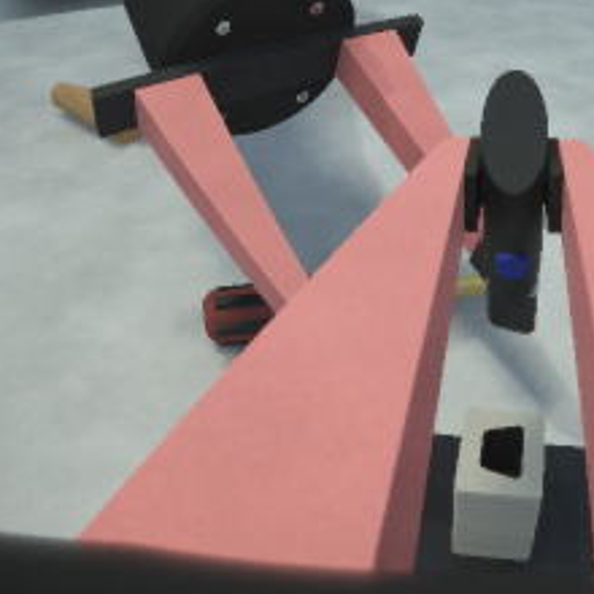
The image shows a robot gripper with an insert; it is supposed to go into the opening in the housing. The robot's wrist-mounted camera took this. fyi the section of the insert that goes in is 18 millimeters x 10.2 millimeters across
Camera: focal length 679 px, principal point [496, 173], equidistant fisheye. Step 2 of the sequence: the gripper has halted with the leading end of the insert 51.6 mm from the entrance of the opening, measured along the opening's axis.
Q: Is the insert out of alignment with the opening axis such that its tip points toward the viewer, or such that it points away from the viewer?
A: away
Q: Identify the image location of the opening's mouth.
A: [502, 450]
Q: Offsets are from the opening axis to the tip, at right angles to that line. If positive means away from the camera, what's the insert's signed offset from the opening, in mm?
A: -3.3 mm
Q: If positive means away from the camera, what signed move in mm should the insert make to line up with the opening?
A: +3.3 mm
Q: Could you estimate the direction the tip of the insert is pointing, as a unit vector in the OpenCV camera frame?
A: [0.00, 0.79, 0.61]
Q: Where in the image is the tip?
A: [511, 308]
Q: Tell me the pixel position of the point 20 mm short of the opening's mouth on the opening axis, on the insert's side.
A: [507, 399]
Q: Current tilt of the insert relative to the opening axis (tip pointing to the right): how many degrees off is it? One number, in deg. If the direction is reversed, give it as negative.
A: 2.8
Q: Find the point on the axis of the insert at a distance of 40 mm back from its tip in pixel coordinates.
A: [514, 159]
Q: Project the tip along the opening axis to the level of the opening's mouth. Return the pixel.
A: [496, 458]
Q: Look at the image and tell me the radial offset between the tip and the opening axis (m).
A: 0.0036 m
